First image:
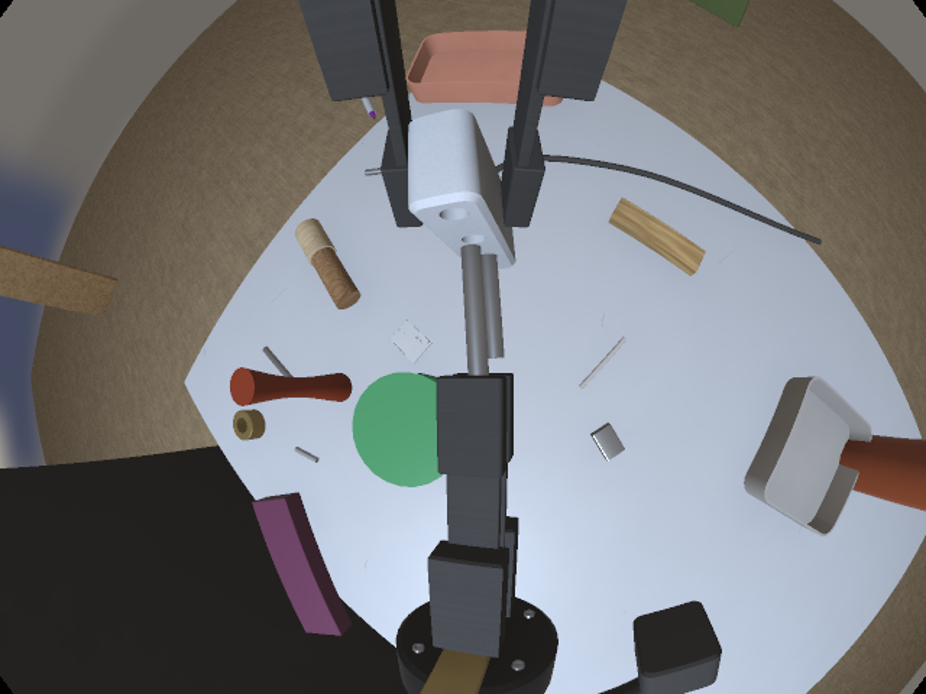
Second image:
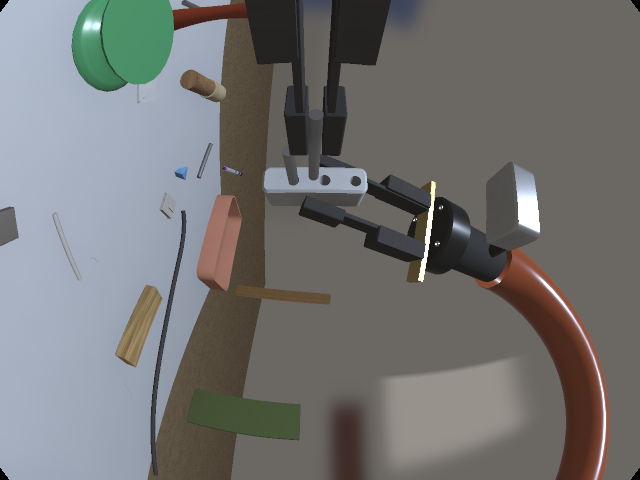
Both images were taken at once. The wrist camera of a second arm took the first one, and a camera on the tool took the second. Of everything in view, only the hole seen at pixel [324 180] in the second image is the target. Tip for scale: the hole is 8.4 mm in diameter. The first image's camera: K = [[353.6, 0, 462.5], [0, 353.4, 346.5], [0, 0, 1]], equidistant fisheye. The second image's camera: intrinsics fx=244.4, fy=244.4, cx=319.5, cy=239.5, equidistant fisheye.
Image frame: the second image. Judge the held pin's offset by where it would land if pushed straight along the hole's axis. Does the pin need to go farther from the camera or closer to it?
Closer to the camera, by 2.8 mm.
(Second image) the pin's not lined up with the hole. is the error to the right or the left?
to the left
